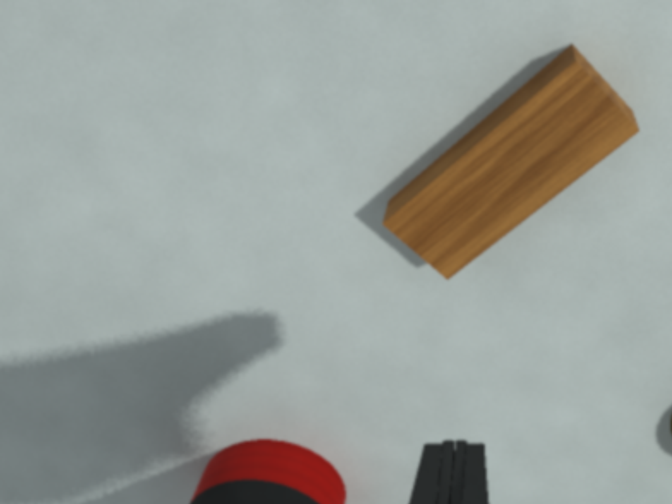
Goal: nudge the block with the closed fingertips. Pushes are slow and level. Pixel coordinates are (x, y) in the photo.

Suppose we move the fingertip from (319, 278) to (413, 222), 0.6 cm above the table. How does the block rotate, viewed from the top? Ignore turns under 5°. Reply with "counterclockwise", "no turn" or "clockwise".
no turn
